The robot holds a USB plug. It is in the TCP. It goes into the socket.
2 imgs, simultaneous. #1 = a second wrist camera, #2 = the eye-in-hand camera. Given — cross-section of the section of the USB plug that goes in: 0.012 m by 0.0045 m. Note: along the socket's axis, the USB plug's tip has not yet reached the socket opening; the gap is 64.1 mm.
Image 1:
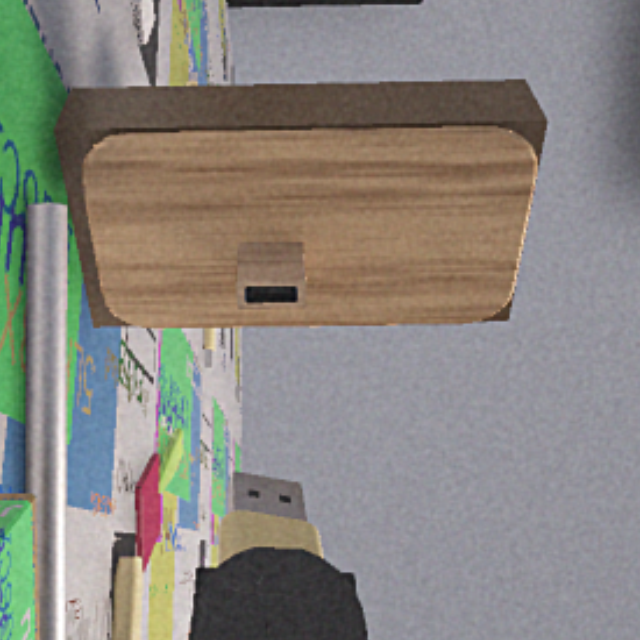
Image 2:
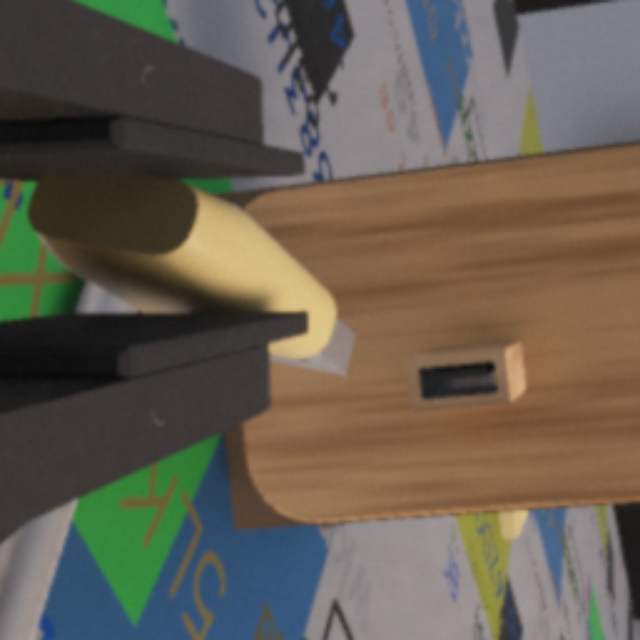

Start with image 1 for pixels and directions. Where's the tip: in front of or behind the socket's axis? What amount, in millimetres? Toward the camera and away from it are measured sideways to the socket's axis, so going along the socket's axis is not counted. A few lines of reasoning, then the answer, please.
Image 1: tip at (264, 487), socket at (271, 294)
Image 2: tip at (296, 344), socket at (457, 380)
Let g be the gap along the axis, d the offset away from image 1's camera, and s the offset to the right in image 1
s ≈ -1.2 mm
In image 1 it looks 32.4 mm out along the axis: 0.65 g + 0.76 d = 32.4
In image 2 it looks -11.7 mm across the axis (down is positive): 0.89 d + 0.45 s = -11.7
Solving: g = 64.5 mm, d = -12.5 mm
Final answer: 12.5 mm in front

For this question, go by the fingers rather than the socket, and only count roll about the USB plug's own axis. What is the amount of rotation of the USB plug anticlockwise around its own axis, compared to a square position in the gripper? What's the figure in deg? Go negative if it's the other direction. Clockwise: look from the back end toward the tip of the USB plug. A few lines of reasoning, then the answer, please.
Across its tip, its midline runs from (229, 481) to (298, 493)
Square in the fingers, that would run from (228, 487) to (299, 487)
So it's rolled about 11° clockwise
Final answer: -11

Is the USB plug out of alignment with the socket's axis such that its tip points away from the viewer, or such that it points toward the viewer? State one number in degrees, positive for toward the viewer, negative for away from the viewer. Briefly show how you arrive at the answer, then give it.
If it were straight, the USB plug would be seen about 54° from end-on
It's seen about 34° from end-on
Its back end leans 54 - 34 = 20° toward the viewer, so its tip points away from the viewer
Final answer: -20

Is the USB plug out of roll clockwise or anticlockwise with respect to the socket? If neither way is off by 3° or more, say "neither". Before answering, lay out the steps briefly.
Across its tip, its midline runs from (229, 481) to (298, 493)
Matched to the socket, that would run from (228, 489) to (299, 485)
So it's rolled about 16° clockwise
Final answer: clockwise

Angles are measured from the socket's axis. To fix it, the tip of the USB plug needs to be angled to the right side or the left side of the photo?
It needs to be angled to the right side.

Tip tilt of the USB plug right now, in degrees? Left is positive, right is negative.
+4°
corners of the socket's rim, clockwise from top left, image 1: (244, 286), (297, 285), (297, 302), (244, 303)
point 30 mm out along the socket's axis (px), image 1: (270, 388)
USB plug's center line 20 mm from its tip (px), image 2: (221, 288)
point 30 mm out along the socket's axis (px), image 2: (407, 410)
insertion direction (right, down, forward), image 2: [0.17, -0.02, 0.99]
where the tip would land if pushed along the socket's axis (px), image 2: (444, 304)
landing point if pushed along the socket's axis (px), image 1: (266, 253)
